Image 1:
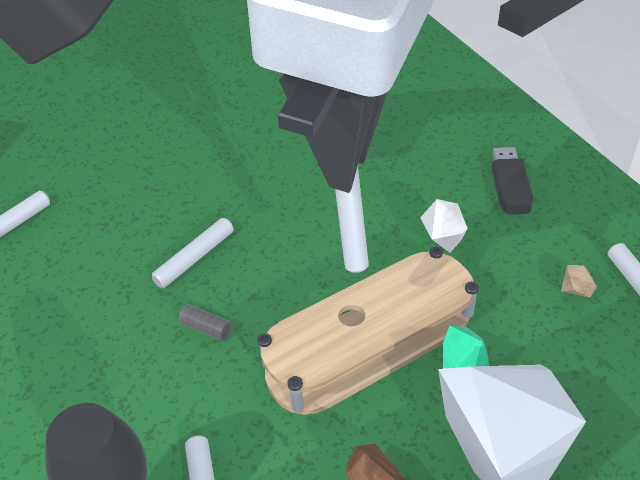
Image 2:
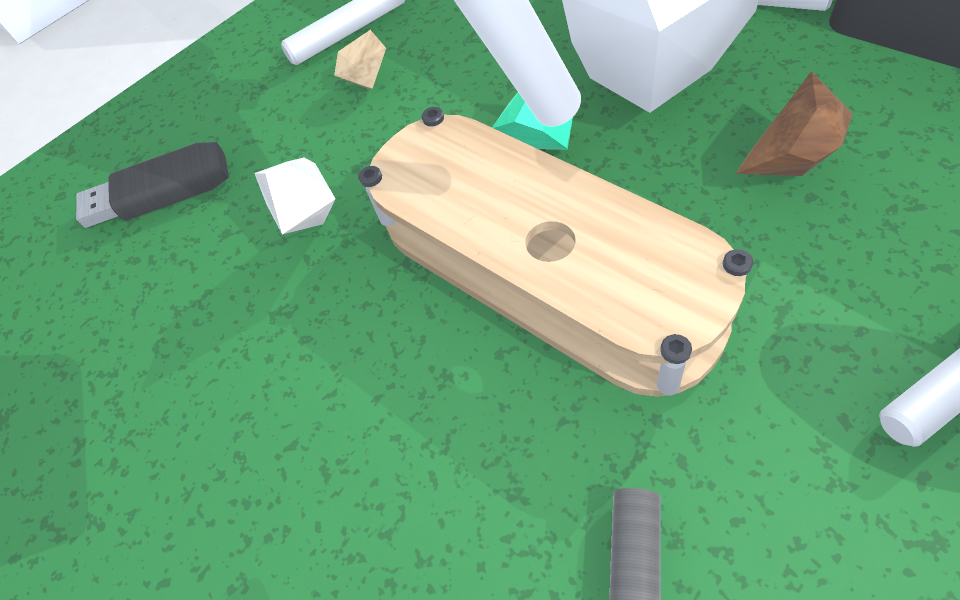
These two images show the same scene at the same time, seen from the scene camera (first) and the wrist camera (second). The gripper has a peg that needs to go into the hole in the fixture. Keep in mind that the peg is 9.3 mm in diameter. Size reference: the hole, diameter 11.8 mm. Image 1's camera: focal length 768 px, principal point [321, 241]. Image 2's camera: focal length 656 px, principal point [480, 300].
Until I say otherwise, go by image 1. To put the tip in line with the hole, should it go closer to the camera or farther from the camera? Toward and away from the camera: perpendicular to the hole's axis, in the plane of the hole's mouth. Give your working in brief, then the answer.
Image 1: tip at [357, 268], hole at [351, 315]
Image 2: tip at [559, 107], hole at [550, 241]
Let g be the gap along the axis, d the offset away from image 1's camera, and s the offset to the right in image 1
s ≈ 2.5 mm
In image 1 it looks 18.3 mm out along the axis: 0.62 g + 0.79 d = 18.3
In image 2 it looks 25.0 mm out along the axis: 0.6 g - 0.23 d + 0.77 s = 25.0
Solving: g = 36.4 mm, d = -5.4 mm
Final answer: farther
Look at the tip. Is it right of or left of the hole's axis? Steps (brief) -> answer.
Tip at [357, 268], hole at [351, 315]
Gap along the axis ≈ 36.5 mm
Pushed straight in, it lands at [357, 325]
Its miss has a component of 5.9 px right
Scale that way ≈ 2.34 px/mm
Offset = 5.9 / 2.34 = 2.5 mm
Final answer: right
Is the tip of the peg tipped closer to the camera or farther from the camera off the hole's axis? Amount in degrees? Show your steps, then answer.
If it were straight, the peg would be seen about 42° from end-on
It's seen about 62° from end-on
Its upper end leans 62 - 42 = 20° farther from the camera, so its tip points closer to the camera
Final answer: closer, 20 degrees
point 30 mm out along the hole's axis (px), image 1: [350, 269]
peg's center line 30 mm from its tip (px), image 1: [348, 197]
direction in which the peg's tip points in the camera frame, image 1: [0.12, 0.90, 0.43]
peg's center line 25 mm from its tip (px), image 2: [505, 21]
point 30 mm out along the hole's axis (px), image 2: [540, 150]
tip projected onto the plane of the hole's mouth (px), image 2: [567, 225]
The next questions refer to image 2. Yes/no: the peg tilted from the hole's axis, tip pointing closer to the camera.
no
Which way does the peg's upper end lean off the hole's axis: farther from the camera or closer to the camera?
closer
